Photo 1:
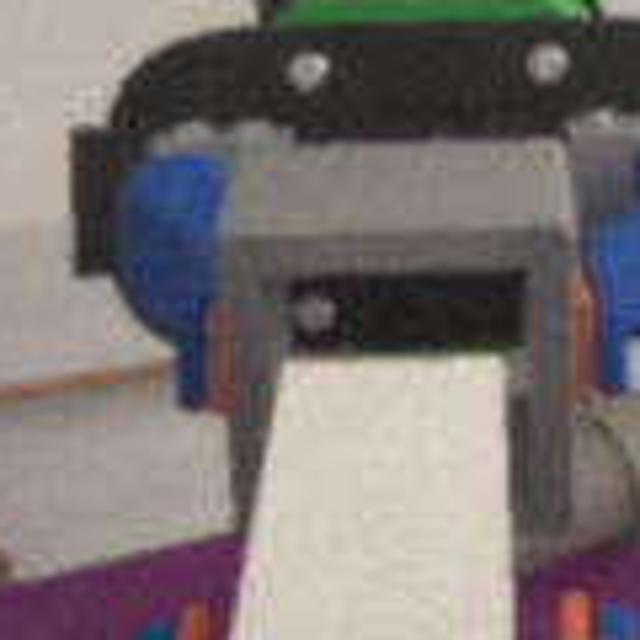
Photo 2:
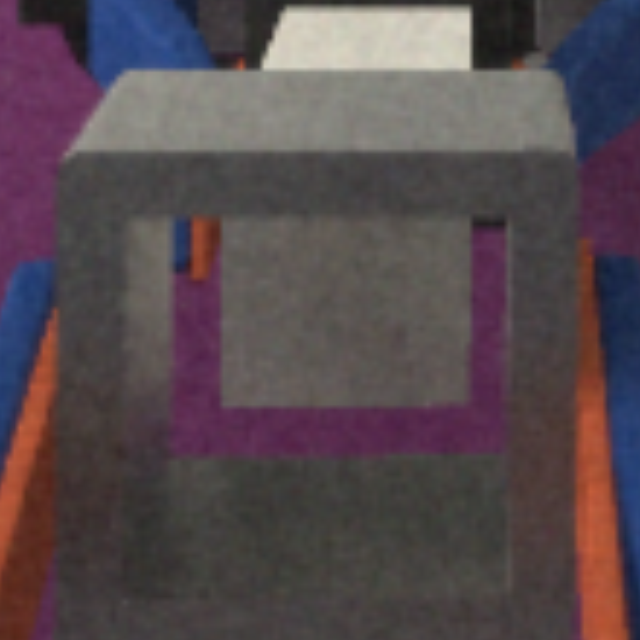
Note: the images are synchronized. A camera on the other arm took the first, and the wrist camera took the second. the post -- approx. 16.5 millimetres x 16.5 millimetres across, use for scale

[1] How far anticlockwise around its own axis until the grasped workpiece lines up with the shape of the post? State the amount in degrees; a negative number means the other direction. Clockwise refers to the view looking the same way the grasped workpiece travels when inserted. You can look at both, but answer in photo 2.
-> 0
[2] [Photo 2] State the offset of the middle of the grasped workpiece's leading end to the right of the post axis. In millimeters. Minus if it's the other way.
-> 0
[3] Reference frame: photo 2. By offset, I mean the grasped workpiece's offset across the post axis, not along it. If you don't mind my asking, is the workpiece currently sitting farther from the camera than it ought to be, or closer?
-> closer
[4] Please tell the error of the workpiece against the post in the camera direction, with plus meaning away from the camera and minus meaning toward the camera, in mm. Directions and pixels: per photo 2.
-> -2 mm
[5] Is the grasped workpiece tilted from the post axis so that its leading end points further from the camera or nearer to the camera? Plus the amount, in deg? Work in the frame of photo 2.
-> 0°
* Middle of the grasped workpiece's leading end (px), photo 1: [400, 389]
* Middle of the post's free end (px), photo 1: [397, 455]
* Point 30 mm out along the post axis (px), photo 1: [408, 279]
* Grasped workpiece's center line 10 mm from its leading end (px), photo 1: [404, 330]
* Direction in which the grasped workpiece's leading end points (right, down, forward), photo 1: [0.03, 0.31, -0.95]
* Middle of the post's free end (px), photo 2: [346, 284]
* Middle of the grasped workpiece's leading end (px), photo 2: [339, 291]
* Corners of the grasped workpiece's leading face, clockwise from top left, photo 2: [113, 68], [565, 68], [560, 510], [110, 516]
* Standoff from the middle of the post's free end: 7 mm
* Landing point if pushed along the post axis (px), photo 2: [345, 255]
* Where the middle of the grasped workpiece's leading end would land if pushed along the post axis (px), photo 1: [397, 433]
